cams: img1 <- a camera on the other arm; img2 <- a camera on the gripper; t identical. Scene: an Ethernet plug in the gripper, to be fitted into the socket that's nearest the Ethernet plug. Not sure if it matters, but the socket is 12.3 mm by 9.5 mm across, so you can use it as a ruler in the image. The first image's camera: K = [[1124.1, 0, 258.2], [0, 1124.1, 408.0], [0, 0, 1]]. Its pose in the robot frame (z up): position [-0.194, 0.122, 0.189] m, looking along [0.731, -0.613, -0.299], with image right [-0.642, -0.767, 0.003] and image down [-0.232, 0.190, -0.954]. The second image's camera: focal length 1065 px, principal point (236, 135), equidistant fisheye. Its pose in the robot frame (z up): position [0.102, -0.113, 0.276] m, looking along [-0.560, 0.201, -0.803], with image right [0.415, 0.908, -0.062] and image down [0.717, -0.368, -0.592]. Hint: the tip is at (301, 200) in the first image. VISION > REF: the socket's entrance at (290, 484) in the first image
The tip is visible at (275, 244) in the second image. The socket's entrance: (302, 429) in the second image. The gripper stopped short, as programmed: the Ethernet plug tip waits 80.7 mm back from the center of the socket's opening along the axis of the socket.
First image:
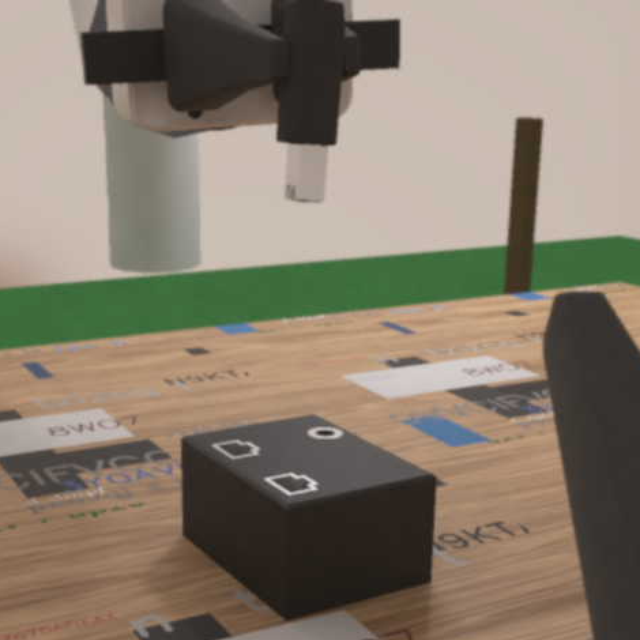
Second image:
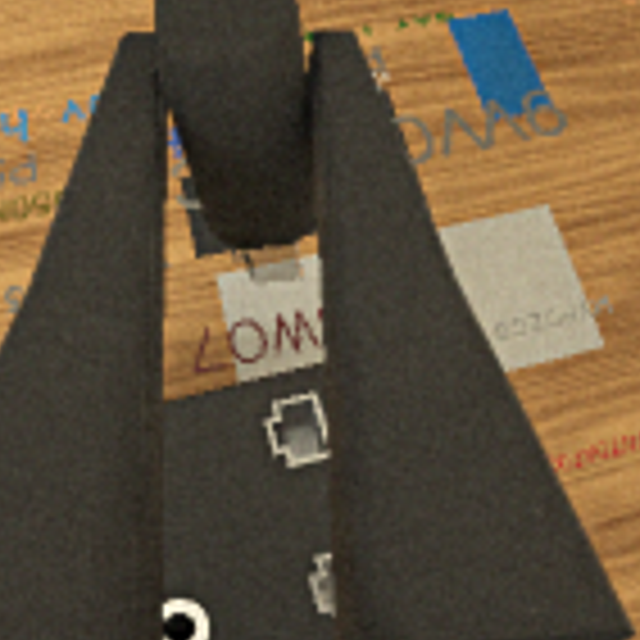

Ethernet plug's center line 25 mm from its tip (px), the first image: (308, 105)
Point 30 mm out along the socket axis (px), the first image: (291, 384)
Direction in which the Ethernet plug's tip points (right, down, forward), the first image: [-0.06, 0.97, 0.24]
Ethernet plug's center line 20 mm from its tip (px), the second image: (257, 166)
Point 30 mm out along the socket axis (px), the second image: (301, 370)
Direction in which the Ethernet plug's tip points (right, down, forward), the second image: [0.13, 0.55, 0.82]
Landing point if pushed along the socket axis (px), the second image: (287, 445)
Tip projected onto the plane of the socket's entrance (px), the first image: (297, 478)
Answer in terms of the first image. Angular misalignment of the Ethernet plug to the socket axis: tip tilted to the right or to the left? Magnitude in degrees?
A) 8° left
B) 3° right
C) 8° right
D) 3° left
D
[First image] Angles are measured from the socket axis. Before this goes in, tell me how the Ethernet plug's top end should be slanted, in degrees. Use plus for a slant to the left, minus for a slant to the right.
+3°
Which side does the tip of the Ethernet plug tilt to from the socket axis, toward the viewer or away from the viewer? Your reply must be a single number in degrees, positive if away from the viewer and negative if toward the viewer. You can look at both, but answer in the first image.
-4
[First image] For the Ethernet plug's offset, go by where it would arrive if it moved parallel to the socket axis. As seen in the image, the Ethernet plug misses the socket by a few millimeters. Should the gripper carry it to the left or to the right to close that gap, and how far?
To the left, 2.1 mm
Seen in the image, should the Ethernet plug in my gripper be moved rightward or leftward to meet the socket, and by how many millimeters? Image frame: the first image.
Leftward, 2.1 mm
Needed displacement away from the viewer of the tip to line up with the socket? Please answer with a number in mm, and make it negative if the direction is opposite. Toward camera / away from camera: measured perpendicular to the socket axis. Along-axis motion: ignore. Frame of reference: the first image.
-4.3
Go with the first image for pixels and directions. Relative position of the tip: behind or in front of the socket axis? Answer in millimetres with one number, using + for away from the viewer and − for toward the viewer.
4.3
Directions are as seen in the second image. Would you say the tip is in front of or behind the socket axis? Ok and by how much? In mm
3.4 mm in front
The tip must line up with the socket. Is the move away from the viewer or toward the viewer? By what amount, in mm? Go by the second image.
3.4 mm away
